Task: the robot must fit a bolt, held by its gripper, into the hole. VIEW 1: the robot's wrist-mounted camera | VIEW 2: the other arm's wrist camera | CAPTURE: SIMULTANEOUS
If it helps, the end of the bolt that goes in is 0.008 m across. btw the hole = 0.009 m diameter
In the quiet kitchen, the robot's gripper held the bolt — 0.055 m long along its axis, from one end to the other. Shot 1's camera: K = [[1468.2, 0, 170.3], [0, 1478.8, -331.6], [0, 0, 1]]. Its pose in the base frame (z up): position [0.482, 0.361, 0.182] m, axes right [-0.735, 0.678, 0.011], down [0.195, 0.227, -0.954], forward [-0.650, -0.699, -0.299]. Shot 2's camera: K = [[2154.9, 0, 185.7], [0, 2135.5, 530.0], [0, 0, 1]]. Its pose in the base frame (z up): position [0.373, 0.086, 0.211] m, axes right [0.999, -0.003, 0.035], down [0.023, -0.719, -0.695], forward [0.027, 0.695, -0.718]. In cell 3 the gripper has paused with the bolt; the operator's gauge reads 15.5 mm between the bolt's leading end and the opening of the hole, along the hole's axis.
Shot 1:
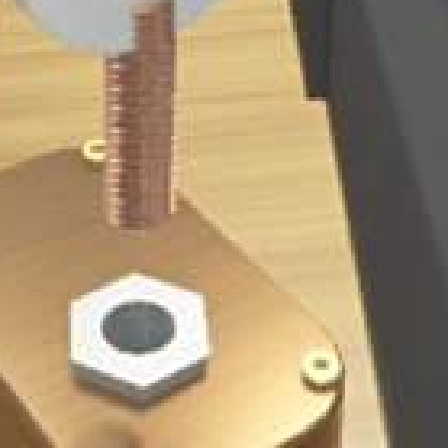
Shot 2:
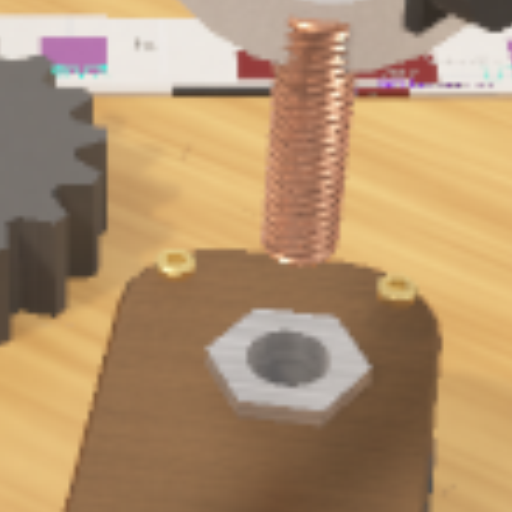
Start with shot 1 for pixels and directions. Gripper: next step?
It's lined up and straight, so guide it straight in.
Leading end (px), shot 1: (139, 212)
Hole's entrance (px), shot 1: (138, 327)
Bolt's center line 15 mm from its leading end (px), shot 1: (140, 95)
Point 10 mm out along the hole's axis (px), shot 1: (139, 253)
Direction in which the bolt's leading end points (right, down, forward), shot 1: [-0.01, 0.95, 0.30]
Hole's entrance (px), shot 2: (288, 358)
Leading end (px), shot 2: (299, 243)
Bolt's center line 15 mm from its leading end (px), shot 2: (310, 120)
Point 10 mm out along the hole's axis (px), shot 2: (295, 285)
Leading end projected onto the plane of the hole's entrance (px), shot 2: (288, 358)
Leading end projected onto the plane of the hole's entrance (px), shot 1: (138, 327)
